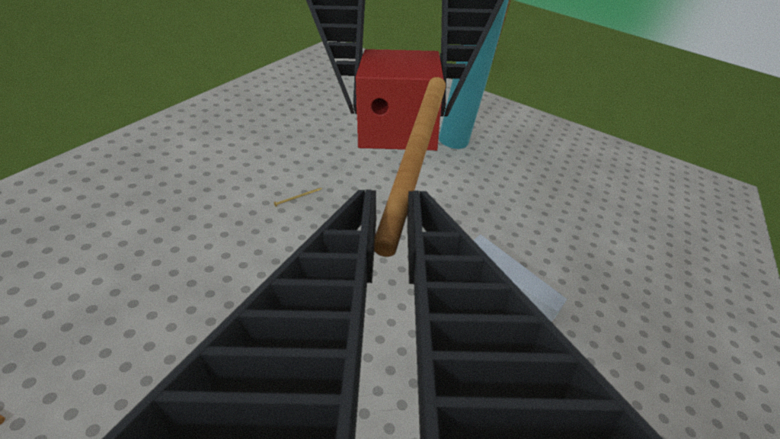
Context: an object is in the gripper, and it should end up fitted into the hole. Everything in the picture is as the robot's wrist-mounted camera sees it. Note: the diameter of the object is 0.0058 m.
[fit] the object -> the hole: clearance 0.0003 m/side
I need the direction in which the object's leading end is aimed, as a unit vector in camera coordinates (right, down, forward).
[0.23, -0.70, 0.67]
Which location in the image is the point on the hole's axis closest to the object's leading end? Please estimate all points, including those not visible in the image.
(378, 116)
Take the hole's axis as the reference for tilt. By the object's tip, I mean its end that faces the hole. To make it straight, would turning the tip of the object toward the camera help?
No
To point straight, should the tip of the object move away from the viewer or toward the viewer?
away
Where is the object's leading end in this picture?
(437, 84)
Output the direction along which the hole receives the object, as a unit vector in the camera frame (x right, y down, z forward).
[0.04, -0.57, 0.82]
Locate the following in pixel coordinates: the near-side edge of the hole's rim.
(379, 98)
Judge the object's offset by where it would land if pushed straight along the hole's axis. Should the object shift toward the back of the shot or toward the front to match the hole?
Toward the back
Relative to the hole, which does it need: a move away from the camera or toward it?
away
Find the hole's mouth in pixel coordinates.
(379, 107)
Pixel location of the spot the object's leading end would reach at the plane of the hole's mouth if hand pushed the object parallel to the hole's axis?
(436, 76)
